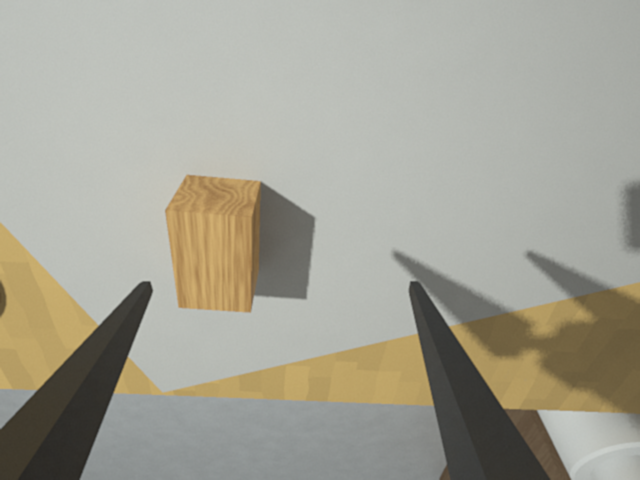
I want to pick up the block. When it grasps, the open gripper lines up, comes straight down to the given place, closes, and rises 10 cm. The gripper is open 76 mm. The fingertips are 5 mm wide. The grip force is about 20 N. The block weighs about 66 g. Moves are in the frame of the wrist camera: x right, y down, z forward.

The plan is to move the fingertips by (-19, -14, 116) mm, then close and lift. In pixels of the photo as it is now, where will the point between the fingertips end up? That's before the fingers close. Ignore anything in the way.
(267, 238)

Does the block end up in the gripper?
No

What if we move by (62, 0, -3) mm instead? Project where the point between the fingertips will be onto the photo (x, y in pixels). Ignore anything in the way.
(495, 287)

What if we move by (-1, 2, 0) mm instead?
(278, 292)
